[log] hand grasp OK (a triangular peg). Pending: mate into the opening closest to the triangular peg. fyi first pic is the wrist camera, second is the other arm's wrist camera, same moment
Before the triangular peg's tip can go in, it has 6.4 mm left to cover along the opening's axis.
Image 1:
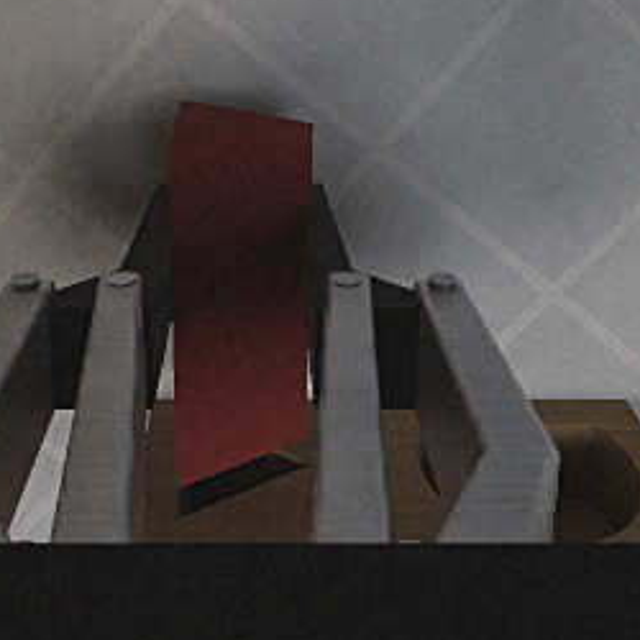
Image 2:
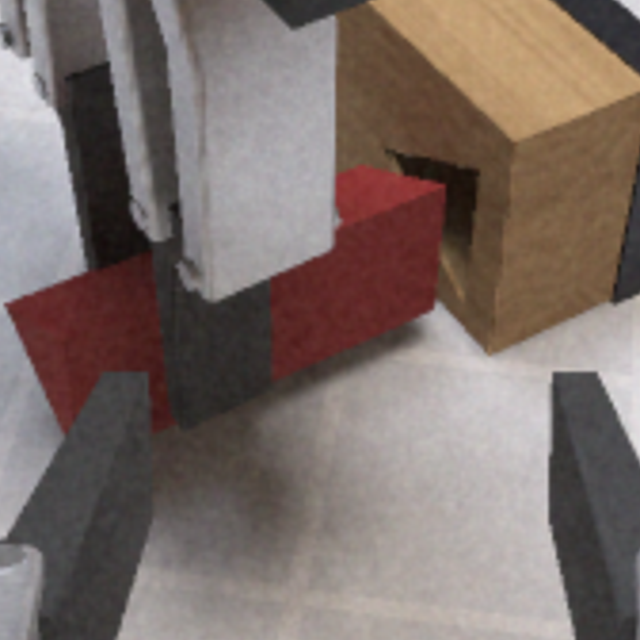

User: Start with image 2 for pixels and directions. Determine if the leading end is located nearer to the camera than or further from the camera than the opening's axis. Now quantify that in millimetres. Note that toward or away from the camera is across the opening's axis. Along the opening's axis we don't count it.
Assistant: nearer, 0.1 mm
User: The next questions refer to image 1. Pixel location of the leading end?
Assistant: (223, 438)
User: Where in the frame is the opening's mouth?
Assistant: (224, 462)
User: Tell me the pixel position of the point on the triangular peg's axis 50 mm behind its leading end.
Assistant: (222, 231)
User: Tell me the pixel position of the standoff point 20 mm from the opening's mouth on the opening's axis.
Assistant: (223, 385)
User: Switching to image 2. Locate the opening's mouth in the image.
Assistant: (441, 208)
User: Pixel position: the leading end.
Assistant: (412, 220)
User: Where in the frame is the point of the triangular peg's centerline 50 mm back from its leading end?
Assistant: (172, 319)
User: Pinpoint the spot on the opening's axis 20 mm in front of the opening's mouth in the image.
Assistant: (350, 245)
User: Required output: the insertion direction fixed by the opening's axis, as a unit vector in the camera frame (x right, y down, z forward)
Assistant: [0.84, -0.34, 0.43]
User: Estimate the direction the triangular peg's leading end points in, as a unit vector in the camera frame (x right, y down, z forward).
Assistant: [0.84, -0.34, 0.42]
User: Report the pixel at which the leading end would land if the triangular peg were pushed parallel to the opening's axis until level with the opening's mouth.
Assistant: (441, 208)
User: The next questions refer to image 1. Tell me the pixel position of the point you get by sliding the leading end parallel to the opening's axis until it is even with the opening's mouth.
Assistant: (224, 462)
